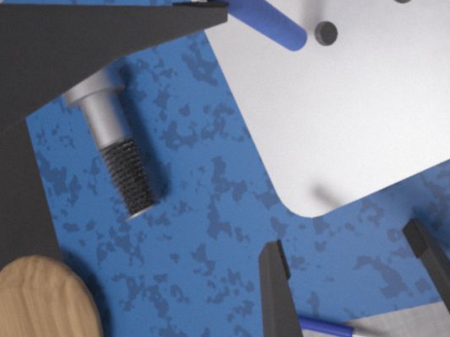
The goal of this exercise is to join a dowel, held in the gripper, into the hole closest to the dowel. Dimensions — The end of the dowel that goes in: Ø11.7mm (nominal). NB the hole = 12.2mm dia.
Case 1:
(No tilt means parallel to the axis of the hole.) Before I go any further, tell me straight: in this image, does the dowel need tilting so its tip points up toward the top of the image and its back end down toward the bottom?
Yes
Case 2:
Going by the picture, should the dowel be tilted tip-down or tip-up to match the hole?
tip-up
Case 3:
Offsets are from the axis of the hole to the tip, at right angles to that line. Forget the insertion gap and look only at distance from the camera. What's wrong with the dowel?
Too far from the camera.
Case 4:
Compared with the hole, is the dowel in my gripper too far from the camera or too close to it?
It's too far from the camera.
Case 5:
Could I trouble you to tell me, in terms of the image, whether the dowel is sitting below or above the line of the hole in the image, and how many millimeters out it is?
Below, 1.4 mm
